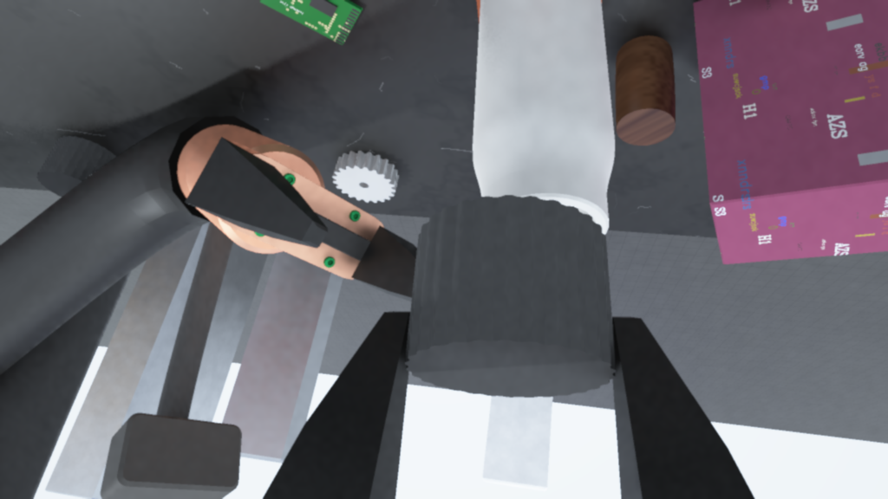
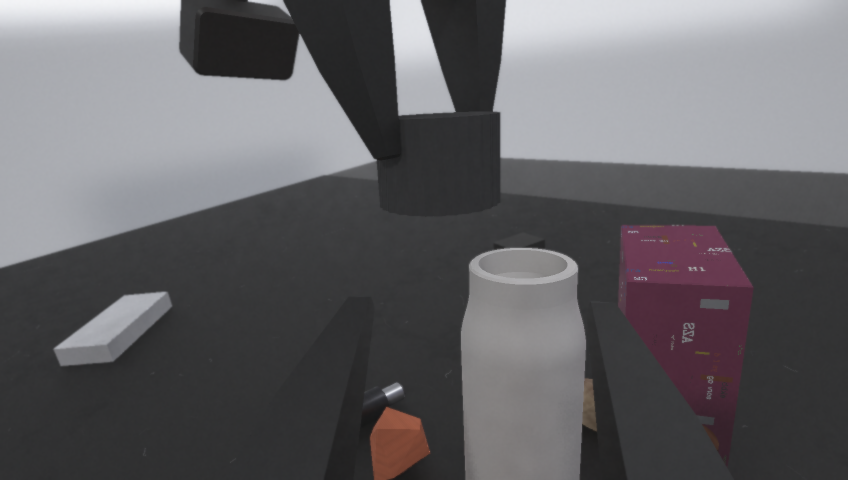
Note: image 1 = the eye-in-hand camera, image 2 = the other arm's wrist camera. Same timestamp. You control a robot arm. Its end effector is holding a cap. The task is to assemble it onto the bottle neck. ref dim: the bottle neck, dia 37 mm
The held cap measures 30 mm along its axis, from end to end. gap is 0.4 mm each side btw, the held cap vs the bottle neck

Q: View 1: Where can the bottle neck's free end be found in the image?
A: [543, 230]
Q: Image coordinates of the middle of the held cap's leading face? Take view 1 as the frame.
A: [510, 245]
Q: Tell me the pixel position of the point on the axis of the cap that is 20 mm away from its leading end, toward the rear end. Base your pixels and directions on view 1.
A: [508, 326]
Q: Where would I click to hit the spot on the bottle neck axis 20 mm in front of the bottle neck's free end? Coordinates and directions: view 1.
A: [544, 292]
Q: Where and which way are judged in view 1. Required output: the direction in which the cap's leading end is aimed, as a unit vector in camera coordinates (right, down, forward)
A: [0.07, -0.88, 0.46]
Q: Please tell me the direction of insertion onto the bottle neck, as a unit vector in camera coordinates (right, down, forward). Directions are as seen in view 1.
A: [0.07, -0.88, 0.47]
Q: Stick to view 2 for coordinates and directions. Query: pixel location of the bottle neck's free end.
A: [522, 263]
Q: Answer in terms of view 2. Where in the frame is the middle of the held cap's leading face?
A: [440, 202]
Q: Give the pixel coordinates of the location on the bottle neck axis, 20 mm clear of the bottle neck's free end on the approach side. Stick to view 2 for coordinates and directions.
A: [522, 206]
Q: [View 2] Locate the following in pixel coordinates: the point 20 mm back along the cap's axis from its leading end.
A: [437, 145]
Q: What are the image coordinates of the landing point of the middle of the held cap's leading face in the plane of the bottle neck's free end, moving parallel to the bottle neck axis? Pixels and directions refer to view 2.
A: [442, 256]
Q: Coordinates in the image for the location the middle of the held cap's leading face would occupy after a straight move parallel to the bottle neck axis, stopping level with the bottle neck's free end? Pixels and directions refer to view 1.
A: [511, 173]
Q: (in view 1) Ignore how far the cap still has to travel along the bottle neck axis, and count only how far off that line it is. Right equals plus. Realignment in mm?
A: 9 mm
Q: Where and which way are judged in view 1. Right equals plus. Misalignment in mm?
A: -9 mm
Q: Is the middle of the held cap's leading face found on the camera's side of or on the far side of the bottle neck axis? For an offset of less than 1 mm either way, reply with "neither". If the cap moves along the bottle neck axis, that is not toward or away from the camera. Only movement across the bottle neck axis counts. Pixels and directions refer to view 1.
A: Camera's side
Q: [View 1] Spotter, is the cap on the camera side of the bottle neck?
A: Yes
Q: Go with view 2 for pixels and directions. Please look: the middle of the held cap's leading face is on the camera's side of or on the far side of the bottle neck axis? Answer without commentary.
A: Far side
